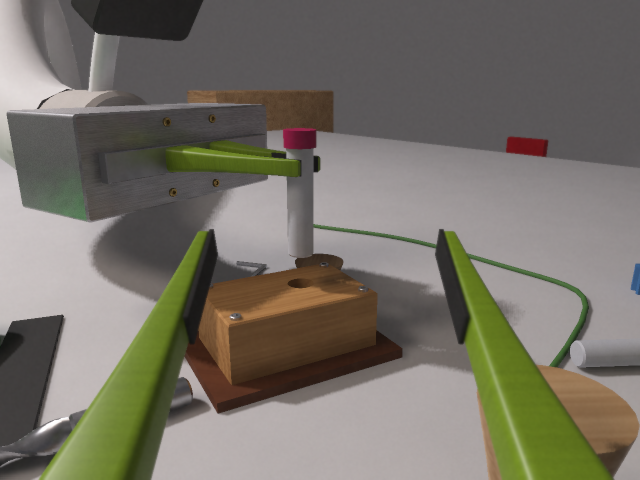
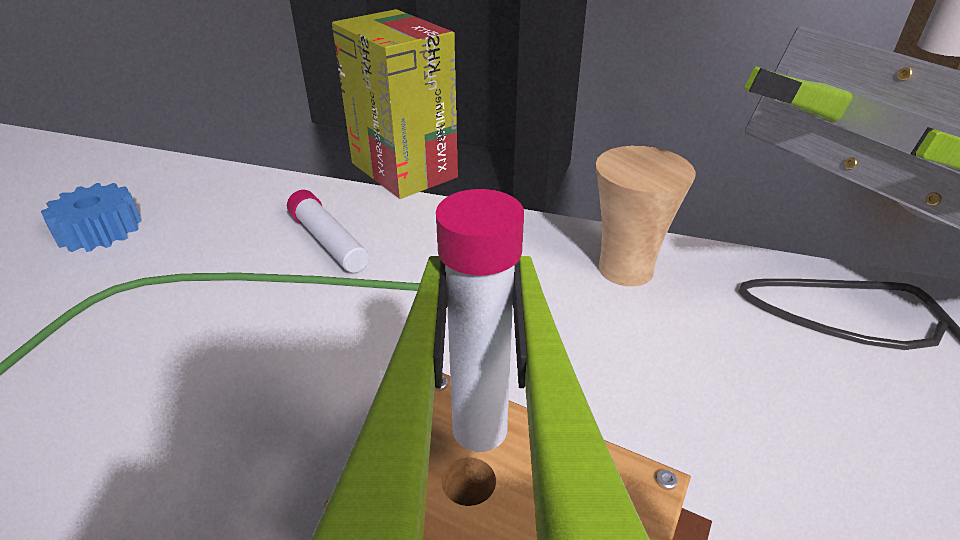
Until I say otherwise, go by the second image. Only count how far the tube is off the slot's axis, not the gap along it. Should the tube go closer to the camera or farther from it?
Closer
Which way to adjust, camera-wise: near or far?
Near.
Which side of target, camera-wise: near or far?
Far.
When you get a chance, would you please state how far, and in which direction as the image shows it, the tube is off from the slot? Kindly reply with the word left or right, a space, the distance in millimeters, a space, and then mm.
right 3.0 mm
